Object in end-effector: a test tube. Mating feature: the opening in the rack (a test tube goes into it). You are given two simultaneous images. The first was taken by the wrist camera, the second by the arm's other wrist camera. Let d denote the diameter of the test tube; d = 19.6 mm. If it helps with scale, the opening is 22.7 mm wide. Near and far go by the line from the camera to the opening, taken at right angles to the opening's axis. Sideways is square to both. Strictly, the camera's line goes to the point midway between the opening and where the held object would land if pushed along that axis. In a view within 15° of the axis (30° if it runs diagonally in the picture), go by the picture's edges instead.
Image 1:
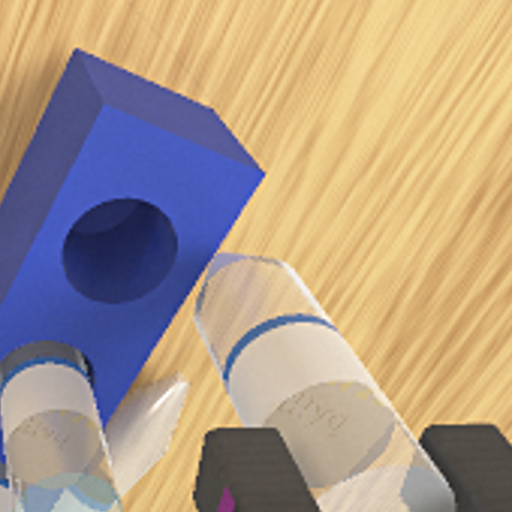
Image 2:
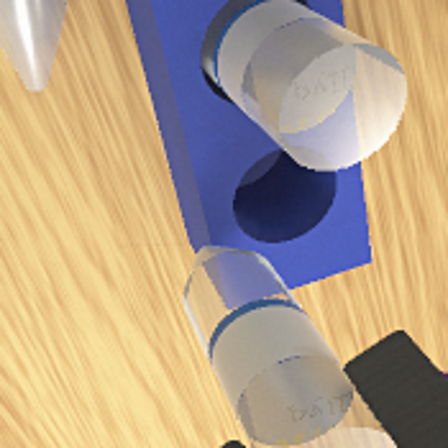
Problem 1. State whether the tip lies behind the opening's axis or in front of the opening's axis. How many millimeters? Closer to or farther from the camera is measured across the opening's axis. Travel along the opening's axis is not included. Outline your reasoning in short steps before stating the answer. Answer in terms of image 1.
Image 1: tip at [223, 262], opening at [119, 252]
Image 2: tip at [207, 254], opening at [284, 196]
Let g be the gap along the axis, d the offset away from image 1's camera, and s the offset to the right in image 1
s ≈ 16.7 mm
In image 1 it looks 9.6 mm out along the axis: 0.47 g + 0.88 d - 0.08 s = 9.6
In image 2 it looks -1.0 mm out along the axis: 0.51 g - 0.75 d + 0.41 s = -1.0
Solving: g = 1.6 mm, d = 11.6 mm
So: Behind, 11.6 mm
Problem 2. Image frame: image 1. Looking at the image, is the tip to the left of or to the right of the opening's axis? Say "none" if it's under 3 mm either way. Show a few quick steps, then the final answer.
Tip at [223, 262], opening at [119, 252]
Gap along the axis ≈ 1.8 mm
Pushed straight in, it lands at [220, 258]
Its miss has a component of 88.4 px to the right
Scale that way ≈ 5.3 px/mm
Offset = 88.4 / 5.3 = 16.7 mm
So: Right
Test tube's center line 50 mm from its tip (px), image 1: [309, 408]
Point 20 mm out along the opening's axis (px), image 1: [138, 301]
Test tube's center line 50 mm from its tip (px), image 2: [280, 379]
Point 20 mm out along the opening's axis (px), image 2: [318, 234]
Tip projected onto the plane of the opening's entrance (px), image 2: [205, 251]
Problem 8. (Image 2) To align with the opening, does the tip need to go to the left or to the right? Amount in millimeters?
Right, 20.3 mm
